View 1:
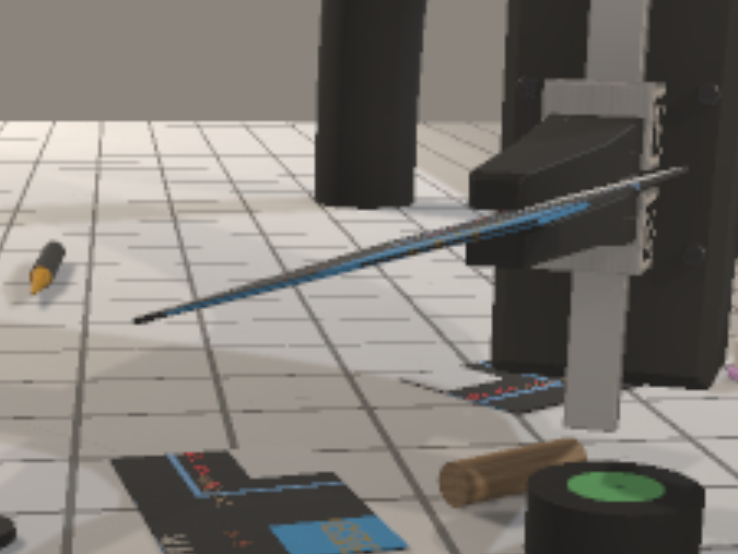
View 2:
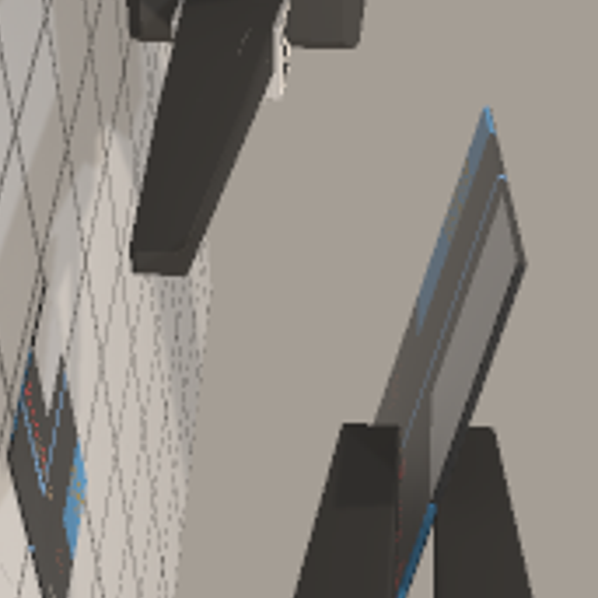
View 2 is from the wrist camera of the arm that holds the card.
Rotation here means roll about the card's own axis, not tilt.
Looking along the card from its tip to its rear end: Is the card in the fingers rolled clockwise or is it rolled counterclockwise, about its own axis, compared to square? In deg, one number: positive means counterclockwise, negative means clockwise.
17

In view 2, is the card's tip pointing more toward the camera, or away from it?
Away

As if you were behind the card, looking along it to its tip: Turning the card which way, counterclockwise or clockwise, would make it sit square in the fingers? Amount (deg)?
Counterclockwise, 17 degrees

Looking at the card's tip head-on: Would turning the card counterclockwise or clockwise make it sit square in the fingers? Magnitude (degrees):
Clockwise, 17 degrees
